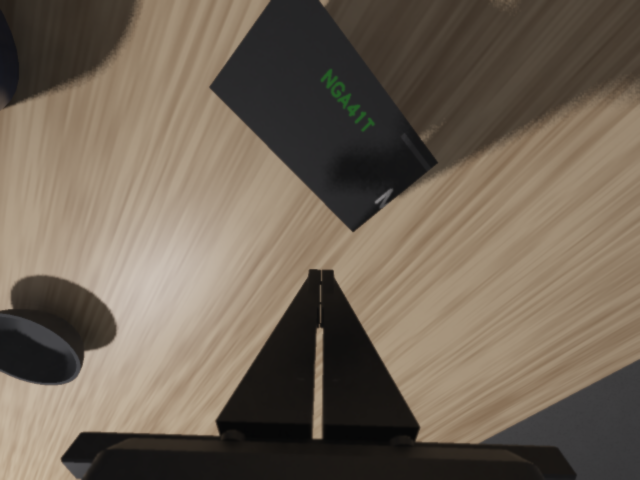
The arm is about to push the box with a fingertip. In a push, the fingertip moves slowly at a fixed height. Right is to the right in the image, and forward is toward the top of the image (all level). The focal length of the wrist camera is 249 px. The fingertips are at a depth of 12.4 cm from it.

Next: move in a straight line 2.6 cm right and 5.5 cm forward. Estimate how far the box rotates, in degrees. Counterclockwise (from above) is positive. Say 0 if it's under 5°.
30

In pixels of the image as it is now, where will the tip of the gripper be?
[387, 166]

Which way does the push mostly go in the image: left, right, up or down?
up

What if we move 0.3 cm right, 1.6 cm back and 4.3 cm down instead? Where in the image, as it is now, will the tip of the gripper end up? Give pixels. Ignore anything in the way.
[326, 261]

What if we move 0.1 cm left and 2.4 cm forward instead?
[319, 235]

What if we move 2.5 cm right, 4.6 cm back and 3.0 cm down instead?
[357, 308]
